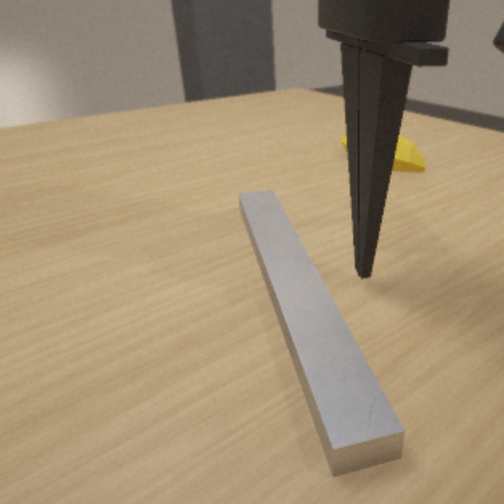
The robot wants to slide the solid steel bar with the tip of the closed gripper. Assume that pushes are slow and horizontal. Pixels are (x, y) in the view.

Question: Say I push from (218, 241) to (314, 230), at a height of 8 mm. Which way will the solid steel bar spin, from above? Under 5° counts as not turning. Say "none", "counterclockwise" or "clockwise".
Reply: clockwise
